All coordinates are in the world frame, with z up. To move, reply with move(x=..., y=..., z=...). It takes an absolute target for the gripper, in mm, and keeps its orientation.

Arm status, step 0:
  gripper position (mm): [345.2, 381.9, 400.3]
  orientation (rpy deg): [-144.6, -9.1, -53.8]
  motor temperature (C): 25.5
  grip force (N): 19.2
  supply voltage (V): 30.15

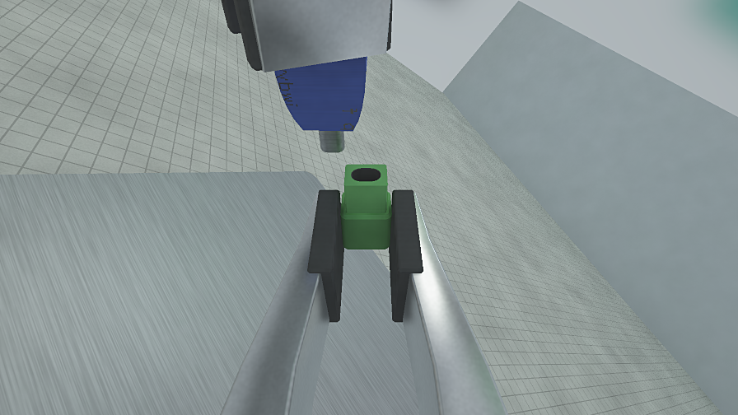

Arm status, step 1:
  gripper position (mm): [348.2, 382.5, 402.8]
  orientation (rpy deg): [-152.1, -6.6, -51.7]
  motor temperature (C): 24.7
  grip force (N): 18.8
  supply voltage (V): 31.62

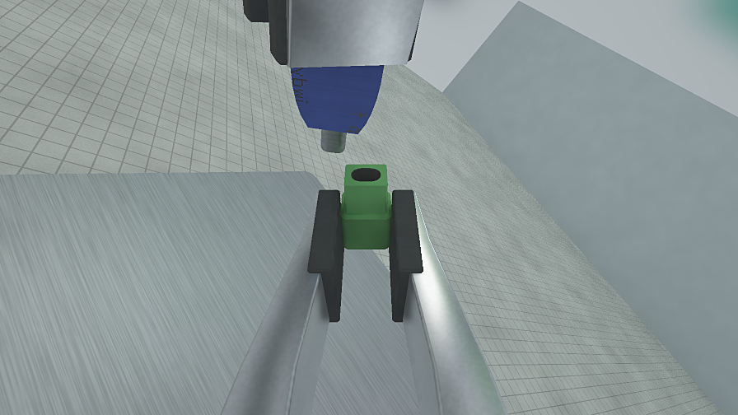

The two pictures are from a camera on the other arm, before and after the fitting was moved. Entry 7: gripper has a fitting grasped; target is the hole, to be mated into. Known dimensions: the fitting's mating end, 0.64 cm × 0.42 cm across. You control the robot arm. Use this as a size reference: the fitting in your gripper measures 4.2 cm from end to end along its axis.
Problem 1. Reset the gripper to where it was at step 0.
move(x=345.2, y=381.9, z=400.3)

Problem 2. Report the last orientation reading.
[-152.1, -6.6, -51.7]
